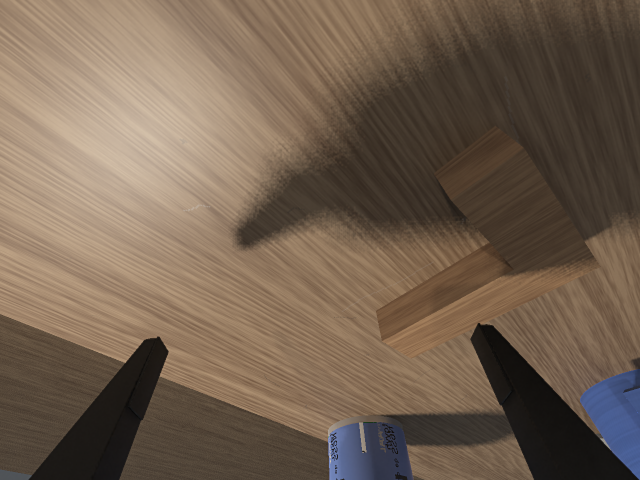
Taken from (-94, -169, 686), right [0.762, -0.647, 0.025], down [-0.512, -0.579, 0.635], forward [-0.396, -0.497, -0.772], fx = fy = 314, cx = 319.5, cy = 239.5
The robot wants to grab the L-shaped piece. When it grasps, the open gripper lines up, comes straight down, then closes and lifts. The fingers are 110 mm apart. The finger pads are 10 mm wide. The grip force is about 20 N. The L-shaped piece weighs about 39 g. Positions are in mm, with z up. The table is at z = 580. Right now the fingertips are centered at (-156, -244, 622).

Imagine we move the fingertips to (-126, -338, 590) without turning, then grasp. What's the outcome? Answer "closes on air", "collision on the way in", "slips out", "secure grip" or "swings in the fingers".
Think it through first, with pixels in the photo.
Open fingertips: (370, 342) and (573, 334)
Their height above the table: 10 mm
Way in: clear.
The fingers overlap it by 8 mm from their tips.
They meet a corner or a slope.
That's too steep for friction to hold.
Answer: slips out

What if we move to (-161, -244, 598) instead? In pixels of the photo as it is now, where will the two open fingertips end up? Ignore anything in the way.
(179, 296) and (439, 285)

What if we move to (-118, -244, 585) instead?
(252, 224) and (528, 213)

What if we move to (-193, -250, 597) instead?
(150, 330) and (382, 321)

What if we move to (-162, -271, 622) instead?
(215, 377) and (486, 366)
